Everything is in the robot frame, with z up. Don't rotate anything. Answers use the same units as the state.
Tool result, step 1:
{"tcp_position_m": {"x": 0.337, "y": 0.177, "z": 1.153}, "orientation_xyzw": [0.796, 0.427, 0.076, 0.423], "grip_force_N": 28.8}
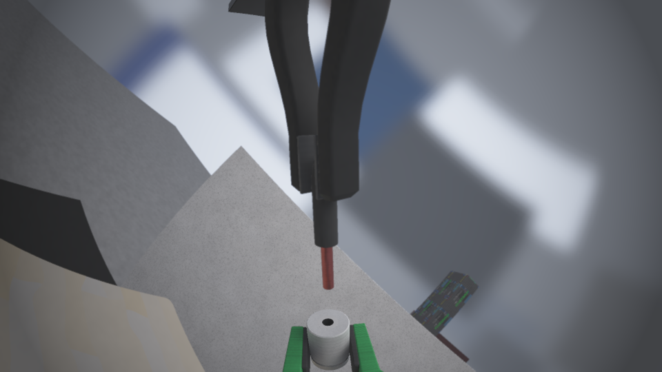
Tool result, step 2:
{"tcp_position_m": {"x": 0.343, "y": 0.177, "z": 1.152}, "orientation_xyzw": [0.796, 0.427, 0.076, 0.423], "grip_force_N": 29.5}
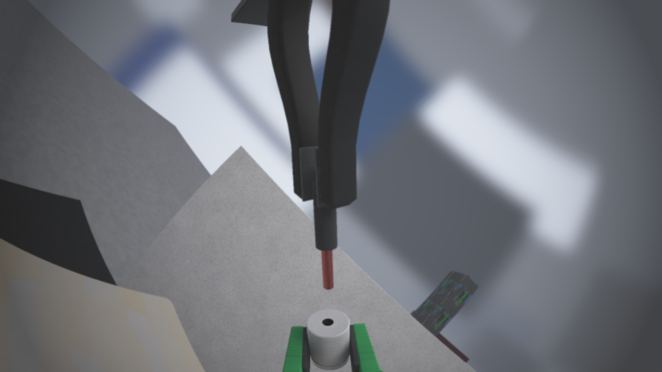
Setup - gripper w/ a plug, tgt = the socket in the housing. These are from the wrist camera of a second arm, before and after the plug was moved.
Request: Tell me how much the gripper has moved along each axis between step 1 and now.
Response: {"x": 0.006, "y": 0.000, "z": -0.001}
